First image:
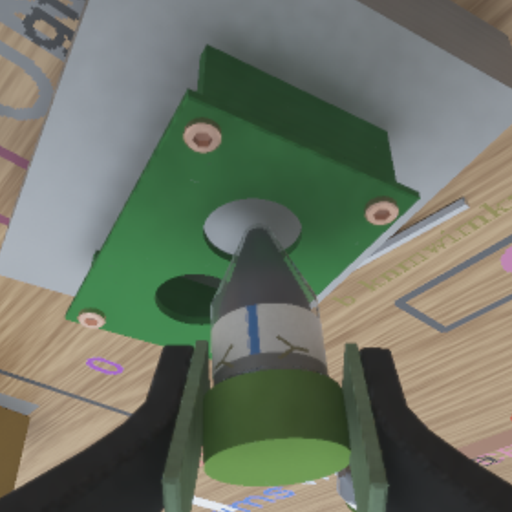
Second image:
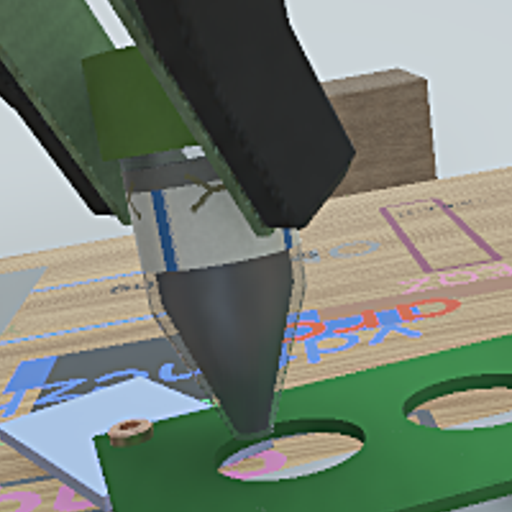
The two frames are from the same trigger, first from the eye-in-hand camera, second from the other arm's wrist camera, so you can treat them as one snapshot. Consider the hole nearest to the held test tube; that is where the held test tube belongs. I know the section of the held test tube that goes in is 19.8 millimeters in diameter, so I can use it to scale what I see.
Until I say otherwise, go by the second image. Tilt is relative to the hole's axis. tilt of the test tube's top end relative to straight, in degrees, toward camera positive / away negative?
-5°
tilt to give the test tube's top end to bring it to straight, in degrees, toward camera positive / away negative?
+5°
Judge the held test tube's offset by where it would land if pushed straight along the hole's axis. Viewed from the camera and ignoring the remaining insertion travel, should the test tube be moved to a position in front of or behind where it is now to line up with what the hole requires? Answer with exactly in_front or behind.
behind
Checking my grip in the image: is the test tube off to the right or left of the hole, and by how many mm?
Left, 4.3 mm
